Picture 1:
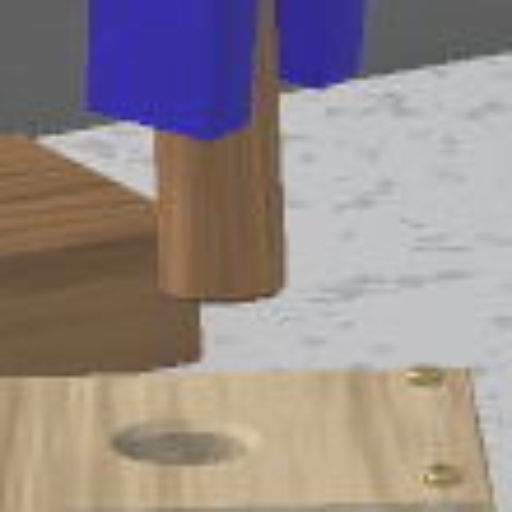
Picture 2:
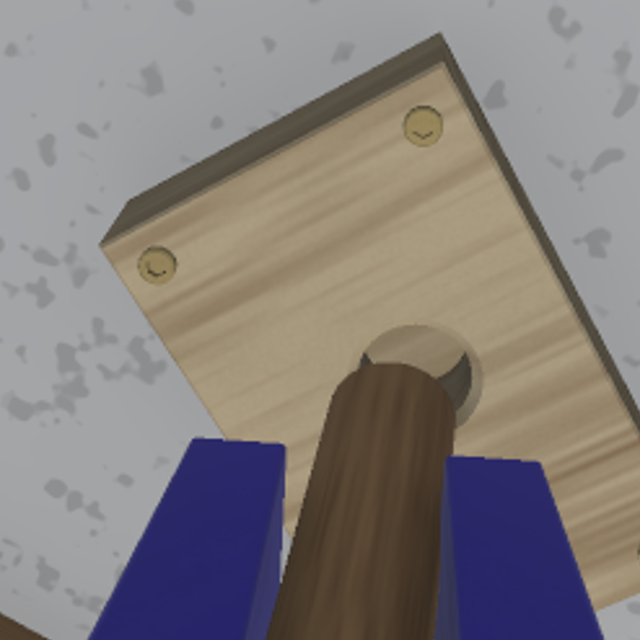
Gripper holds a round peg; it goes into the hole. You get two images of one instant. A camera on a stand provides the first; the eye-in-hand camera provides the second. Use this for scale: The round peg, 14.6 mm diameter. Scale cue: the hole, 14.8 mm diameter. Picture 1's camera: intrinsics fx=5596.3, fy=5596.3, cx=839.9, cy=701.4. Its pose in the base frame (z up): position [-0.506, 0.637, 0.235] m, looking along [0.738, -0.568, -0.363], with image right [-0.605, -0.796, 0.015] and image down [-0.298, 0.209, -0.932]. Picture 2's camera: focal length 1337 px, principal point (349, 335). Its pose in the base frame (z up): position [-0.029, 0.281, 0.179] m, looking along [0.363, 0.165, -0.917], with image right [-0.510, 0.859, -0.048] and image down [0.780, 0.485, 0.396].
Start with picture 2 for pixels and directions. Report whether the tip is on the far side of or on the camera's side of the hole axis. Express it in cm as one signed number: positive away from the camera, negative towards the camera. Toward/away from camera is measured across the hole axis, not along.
-0.42
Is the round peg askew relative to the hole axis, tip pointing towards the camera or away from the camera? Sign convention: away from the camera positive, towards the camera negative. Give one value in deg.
-3.8
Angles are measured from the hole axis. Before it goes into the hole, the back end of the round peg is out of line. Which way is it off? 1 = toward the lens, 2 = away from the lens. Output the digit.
2
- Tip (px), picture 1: (224, 293)
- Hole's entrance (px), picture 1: (185, 441)
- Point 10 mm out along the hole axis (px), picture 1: (183, 359)
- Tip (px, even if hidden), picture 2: (392, 414)
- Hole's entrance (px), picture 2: (414, 381)
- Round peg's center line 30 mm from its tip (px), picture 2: (363, 573)
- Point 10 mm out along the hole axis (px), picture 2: (414, 416)
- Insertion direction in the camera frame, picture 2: [0.05, -0.40, 0.92]
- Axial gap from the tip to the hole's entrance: 1.79 cm
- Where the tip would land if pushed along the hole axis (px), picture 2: (395, 350)
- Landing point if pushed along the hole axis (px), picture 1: (228, 439)
